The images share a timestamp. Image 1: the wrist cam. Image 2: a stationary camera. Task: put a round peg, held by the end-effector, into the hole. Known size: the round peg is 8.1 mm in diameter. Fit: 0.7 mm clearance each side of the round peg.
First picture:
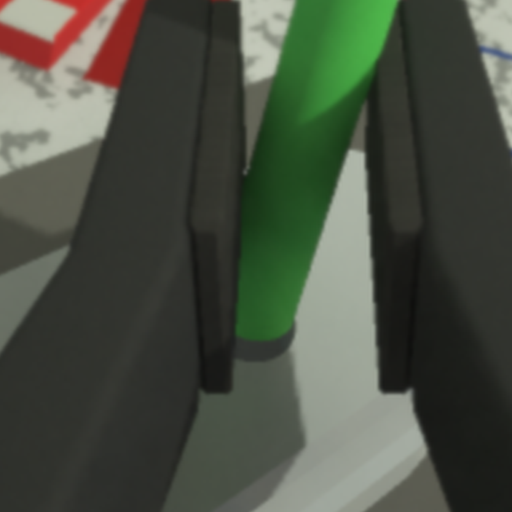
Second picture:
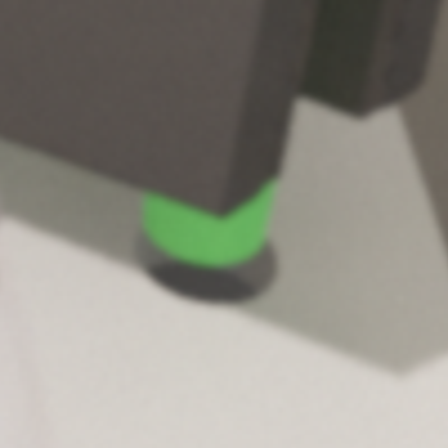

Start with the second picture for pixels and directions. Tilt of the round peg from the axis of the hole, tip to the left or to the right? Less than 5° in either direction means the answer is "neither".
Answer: neither
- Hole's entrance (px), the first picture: [248, 319]
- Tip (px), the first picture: [253, 304]
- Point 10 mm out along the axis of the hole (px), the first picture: [271, 242]
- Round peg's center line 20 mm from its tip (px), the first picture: [303, 141]
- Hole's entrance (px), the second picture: [206, 256]
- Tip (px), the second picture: [204, 221]
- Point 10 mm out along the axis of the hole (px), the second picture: [229, 141]
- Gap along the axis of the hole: 3 mm
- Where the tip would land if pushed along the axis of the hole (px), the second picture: [197, 252]
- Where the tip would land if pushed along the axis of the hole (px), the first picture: [247, 324]
